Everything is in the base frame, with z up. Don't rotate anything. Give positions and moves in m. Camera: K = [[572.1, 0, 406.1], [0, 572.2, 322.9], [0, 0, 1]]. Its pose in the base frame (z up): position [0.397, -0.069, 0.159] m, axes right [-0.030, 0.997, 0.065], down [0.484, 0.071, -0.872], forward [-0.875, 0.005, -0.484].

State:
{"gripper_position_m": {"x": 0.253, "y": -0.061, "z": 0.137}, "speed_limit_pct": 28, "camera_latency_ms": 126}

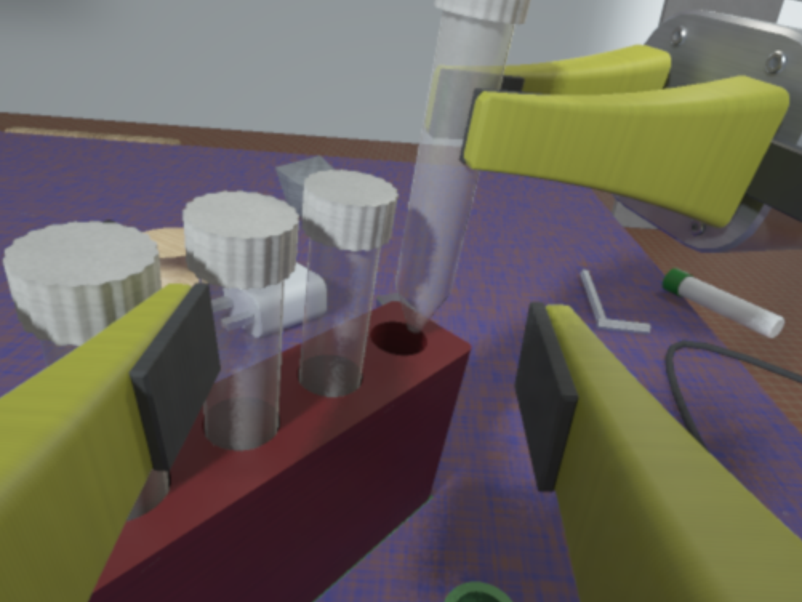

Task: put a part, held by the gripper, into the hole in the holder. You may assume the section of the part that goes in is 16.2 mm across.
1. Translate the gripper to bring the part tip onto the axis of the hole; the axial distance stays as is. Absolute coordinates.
{"x": 0.255, "y": -0.065, "z": 0.137}
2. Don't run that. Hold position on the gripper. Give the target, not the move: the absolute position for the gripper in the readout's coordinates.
{"x": 0.253, "y": -0.061, "z": 0.137}
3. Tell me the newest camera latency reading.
126 ms
